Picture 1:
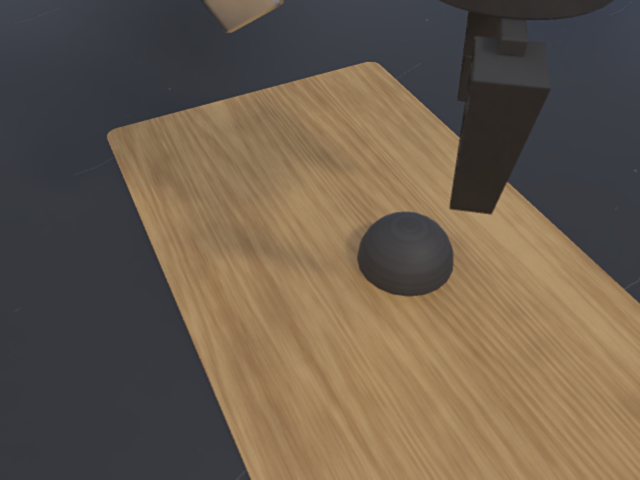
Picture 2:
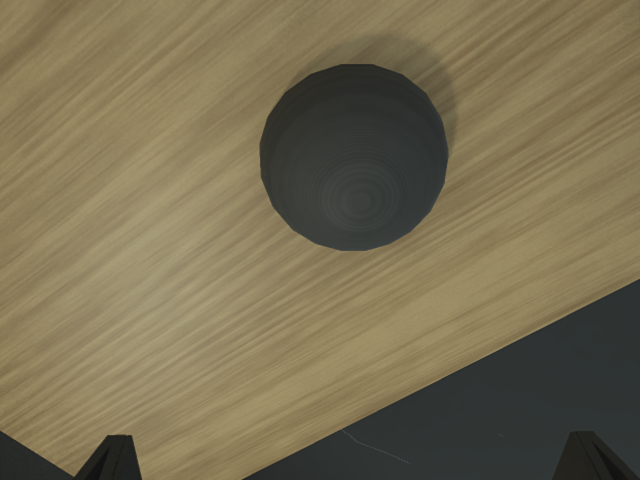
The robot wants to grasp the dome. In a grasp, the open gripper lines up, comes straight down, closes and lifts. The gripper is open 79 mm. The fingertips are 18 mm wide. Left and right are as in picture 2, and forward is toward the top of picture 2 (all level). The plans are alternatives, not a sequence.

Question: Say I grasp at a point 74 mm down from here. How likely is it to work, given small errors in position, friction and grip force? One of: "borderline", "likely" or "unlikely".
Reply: unlikely

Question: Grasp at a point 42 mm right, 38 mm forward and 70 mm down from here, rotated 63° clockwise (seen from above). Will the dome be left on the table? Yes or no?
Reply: Yes
